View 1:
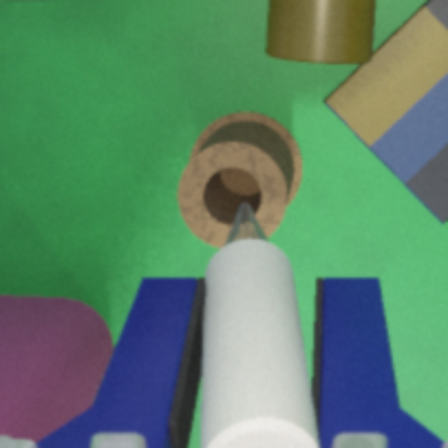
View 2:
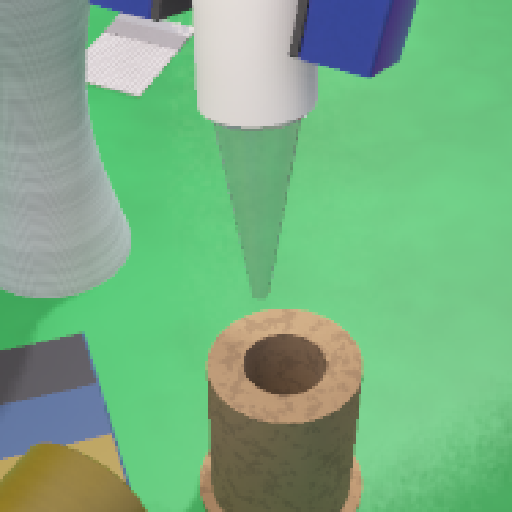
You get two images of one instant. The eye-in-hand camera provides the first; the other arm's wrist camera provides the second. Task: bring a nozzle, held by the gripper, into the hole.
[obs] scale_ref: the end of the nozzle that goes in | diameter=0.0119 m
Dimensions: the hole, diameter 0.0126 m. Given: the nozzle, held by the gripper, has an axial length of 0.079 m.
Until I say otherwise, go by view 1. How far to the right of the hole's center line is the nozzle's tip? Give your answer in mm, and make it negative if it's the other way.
3.9
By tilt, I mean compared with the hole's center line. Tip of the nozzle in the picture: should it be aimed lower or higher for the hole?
lower
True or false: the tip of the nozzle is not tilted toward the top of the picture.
False
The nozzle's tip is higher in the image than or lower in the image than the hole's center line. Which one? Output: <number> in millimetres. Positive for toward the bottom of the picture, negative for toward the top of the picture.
-0.7
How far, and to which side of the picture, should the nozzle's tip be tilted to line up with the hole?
6.9° to the right
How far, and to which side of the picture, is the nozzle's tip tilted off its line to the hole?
6.9° to the left
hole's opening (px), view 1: (232, 196)
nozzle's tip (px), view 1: (244, 208)
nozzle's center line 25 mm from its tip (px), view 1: (248, 268)
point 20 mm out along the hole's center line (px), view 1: (221, 220)
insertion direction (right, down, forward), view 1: [0.00, -0.12, 0.99]
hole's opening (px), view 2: (284, 363)
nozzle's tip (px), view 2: (260, 295)
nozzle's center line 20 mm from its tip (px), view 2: (258, 166)
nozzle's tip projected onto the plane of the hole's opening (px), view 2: (259, 358)
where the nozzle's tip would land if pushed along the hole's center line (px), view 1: (250, 193)
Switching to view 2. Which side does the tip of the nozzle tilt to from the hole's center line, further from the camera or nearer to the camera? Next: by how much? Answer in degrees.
nearer, 12.7°
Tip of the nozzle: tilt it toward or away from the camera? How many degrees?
Away, 12.7°
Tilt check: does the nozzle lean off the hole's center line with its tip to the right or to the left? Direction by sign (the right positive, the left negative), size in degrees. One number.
1.7
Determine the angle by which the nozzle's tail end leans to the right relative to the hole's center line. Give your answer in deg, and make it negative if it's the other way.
-1.7
